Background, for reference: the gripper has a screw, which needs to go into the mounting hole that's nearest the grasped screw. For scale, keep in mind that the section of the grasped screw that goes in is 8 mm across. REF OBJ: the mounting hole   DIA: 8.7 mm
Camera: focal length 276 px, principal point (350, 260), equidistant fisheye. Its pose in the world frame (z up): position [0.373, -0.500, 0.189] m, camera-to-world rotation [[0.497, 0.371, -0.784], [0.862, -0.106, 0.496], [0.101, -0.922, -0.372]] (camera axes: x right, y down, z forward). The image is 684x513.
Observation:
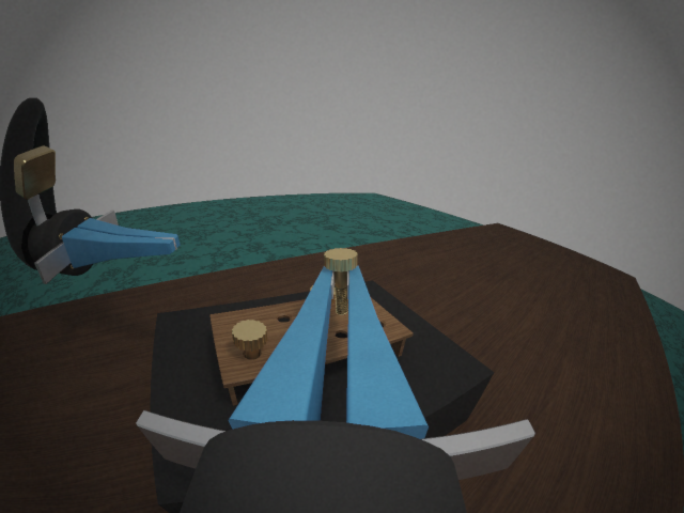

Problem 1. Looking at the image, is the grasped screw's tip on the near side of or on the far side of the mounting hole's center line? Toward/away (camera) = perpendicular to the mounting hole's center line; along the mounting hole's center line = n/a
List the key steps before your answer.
Tip at (341, 311), mounting hole at (341, 333)
Gap along the axis ≈ 12.5 mm
Pushed straight in, it lands at (340, 327)
Its miss has a component of 5.0 px to the far side
Scale that way ≈ 0.91 px/mm
Offset = 5.0 / 0.91 = 5.5 mm
Answer: Far side

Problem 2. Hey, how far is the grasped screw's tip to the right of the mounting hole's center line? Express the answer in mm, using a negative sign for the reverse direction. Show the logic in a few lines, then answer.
Tip at (341, 311), mounting hole at (341, 333)
Gap along the axis ≈ 12.5 mm
Pushed straight in, it lands at (340, 327)
Its miss has a component of 2.0 px left
Scale that way ≈ 1.55 px/mm
Offset = 2.0 / 1.55 = 1.3 mm
Answer: -1.3

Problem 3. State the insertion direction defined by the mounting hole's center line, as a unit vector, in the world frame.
[0.00, 0.00, -1.00]

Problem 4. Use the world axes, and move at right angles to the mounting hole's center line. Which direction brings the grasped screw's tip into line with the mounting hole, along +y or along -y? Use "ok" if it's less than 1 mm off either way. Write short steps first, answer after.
Move right ≈ 1.3 mm, along [0.53, 0.85, 0.00]
Move to the far side ≈ -5.5 mm, along [-0.85, 0.53, 0.00]
y: 1.3 × 0.85 + -5.5 × 0.53 = -1.8 mm
Answer: -y

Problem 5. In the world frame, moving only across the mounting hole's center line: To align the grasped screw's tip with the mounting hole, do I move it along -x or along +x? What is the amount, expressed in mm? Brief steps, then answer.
Move right ≈ 1.3 mm, along [0.53, 0.85, 0.00]
Move to the far side ≈ -5.5 mm, along [-0.85, 0.53, 0.00]
x: 1.3 × 0.53 + -5.5 × -0.85 = 5.4 mm
Answer: +x, 5.4 mm

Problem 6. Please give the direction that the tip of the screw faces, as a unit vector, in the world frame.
[0.05, 0.09, -0.99]

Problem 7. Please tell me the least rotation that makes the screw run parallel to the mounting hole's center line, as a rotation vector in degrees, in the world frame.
[-5, 3, 0]

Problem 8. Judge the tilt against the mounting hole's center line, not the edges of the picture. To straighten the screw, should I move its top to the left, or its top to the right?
Top to the right

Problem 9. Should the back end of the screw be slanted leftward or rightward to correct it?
It should be slanted rightward.

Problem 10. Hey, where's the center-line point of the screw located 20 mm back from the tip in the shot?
(341, 283)

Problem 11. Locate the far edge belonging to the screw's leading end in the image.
(342, 308)

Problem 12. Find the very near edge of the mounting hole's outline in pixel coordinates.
(341, 337)

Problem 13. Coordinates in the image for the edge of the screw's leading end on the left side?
(335, 311)

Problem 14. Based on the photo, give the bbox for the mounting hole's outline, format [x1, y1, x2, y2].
[334, 329, 348, 337]

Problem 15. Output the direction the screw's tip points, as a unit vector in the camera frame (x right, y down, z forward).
[0.00, 0.93, 0.38]

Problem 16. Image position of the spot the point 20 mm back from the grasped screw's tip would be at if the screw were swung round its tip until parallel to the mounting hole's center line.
(344, 283)

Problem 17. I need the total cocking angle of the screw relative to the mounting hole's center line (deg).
6°
